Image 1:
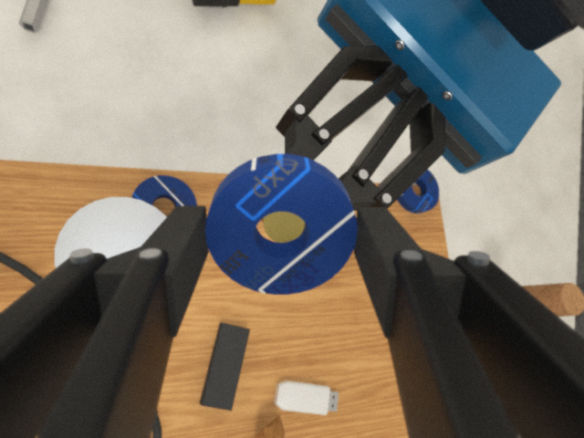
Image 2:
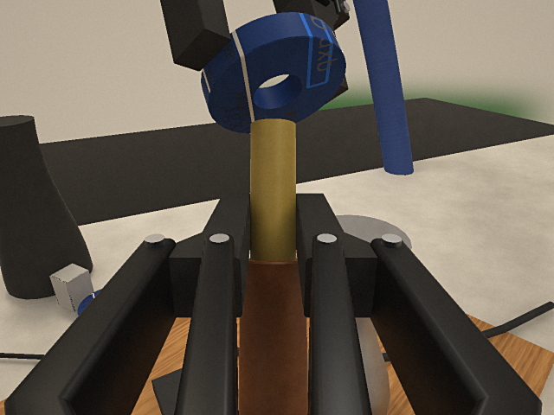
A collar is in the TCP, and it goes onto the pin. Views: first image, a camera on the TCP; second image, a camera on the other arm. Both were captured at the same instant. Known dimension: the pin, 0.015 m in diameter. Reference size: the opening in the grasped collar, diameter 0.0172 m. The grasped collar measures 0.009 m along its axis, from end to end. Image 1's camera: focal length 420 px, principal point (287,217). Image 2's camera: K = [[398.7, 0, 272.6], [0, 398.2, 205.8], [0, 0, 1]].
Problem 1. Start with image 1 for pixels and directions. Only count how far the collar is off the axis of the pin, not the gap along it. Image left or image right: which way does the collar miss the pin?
Image left
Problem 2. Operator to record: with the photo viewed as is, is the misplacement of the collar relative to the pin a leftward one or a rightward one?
Leftward
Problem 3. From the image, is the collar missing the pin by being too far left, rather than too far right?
Yes
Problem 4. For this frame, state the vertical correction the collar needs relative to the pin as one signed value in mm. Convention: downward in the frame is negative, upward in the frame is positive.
-1.6 mm
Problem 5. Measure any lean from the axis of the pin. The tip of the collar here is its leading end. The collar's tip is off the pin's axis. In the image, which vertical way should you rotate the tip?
Down
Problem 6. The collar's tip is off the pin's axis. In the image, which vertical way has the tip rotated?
Up
